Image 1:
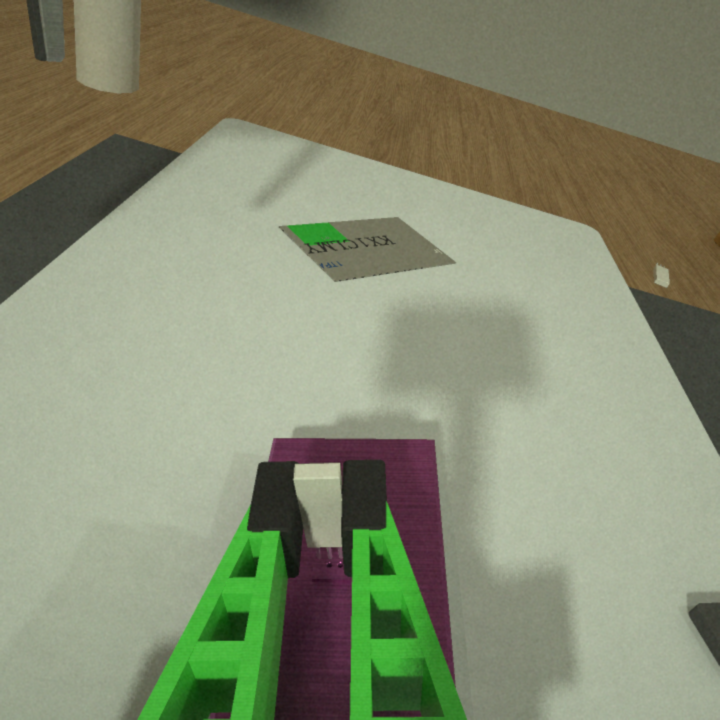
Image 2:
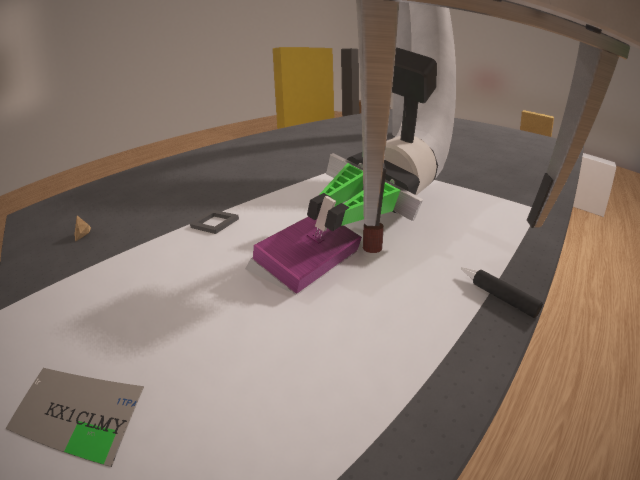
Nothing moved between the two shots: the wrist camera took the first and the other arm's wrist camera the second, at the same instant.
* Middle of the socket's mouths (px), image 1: [340, 565]
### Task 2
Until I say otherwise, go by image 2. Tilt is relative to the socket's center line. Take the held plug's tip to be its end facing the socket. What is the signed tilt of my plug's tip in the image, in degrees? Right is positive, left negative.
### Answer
-4°
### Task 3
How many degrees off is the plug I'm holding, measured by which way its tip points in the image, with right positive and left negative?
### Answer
-4°
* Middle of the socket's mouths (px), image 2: [315, 236]
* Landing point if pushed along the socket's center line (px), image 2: [317, 238]
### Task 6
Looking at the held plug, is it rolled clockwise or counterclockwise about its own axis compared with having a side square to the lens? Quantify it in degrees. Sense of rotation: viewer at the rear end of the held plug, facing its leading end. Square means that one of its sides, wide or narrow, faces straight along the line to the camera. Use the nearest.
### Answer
Hard to tell from this view: probably between 41 degrees clockwise and 9 degrees counterclockwise. I'd look again from closer, or from another side.
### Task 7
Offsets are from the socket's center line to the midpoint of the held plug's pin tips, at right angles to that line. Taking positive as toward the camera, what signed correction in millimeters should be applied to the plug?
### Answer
-1.8 mm
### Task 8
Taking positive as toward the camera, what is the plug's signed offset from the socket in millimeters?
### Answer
+1.8 mm
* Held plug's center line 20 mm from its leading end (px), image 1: [323, 510]
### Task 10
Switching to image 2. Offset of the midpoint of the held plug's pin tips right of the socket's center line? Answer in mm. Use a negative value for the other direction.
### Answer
1.6
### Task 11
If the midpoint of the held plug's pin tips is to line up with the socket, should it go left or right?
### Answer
Left
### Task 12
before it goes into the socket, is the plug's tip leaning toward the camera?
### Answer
yes
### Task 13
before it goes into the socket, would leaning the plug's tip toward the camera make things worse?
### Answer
yes
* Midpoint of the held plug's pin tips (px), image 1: [330, 556]
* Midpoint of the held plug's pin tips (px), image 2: [317, 236]
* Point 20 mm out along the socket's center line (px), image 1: [335, 509]
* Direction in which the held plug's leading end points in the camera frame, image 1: [0.04, 0.71, 0.70]
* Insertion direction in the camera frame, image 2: [-0.19, 0.77, 0.62]
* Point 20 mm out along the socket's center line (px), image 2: [320, 216]
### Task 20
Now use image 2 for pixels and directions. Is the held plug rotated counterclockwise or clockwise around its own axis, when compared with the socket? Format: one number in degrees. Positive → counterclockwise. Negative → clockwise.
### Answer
2
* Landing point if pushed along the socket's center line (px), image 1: [330, 562]
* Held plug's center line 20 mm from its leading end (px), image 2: [324, 215]
